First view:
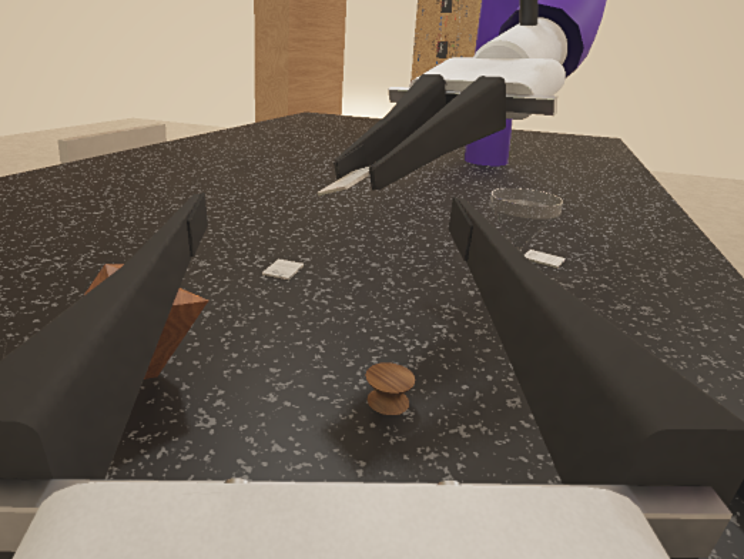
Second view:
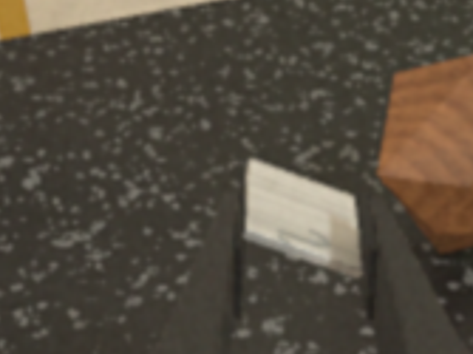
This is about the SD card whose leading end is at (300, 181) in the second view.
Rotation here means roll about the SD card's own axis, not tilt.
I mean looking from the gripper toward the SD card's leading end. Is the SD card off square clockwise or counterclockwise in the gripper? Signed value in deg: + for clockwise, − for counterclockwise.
21

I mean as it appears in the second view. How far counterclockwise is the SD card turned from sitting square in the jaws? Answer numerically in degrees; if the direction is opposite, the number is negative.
-21

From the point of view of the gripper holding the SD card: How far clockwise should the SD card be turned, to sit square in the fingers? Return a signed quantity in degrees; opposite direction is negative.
-21

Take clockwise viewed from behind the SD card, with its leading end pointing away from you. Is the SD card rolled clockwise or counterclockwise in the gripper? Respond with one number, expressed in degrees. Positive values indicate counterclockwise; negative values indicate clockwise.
-21
